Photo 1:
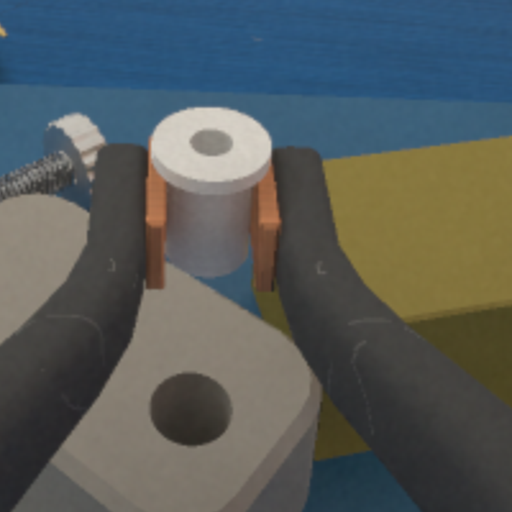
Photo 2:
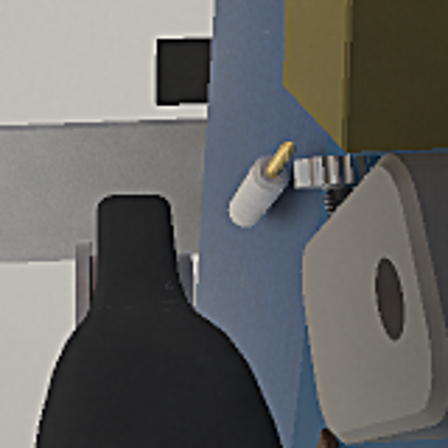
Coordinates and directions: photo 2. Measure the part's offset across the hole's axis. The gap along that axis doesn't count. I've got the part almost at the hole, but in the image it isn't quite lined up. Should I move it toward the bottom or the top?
bottom

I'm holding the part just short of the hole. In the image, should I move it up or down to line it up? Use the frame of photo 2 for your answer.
down

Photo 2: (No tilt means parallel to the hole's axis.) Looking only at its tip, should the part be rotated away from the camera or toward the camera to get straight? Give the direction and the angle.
Away from the camera, 2°

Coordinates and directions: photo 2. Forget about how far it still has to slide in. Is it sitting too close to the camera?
No

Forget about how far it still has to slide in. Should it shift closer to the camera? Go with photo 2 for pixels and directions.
Yes
